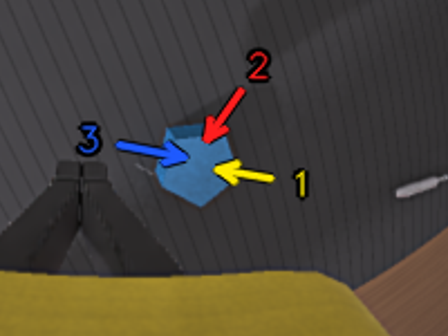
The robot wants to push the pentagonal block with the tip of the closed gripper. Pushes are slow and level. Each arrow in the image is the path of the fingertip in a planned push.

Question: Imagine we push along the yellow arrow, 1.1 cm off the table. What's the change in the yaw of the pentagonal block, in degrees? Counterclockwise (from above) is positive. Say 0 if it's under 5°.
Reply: 0
